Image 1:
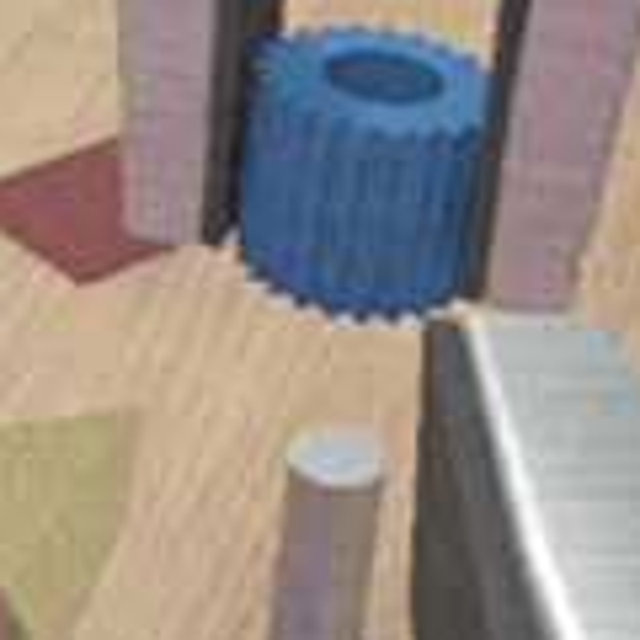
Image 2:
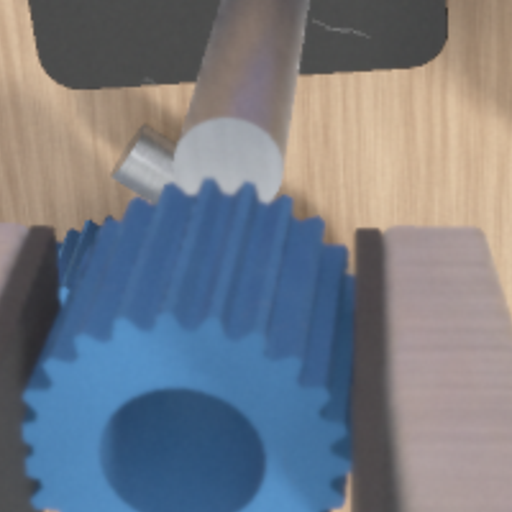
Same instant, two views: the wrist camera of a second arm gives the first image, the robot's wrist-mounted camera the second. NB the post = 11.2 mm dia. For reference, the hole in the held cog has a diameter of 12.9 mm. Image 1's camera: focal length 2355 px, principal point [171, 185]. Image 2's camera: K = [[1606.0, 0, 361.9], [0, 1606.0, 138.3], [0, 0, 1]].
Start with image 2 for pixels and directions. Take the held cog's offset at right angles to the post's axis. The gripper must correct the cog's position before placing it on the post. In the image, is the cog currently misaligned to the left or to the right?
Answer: To the right
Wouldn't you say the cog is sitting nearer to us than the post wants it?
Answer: No
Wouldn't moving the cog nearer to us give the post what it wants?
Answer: Yes
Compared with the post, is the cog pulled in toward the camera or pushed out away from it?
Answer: Pushed out
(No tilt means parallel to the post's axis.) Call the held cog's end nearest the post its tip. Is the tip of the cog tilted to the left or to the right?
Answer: The tip is tilted to the right.
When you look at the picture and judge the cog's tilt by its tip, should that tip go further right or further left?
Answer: The tip should go further left.
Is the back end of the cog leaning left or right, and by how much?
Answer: Left, 2°
